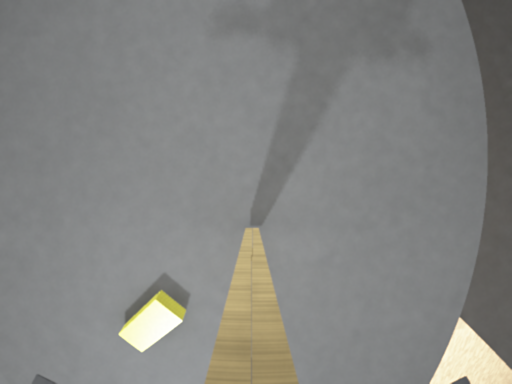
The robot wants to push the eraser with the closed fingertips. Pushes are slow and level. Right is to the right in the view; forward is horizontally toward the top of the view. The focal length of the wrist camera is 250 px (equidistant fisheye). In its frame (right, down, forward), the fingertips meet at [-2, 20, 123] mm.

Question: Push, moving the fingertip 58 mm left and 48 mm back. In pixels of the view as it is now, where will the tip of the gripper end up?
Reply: [156, 303]

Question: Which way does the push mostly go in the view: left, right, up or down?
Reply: left

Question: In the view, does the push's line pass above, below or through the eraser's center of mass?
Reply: Above it

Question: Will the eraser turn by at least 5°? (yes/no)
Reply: yes
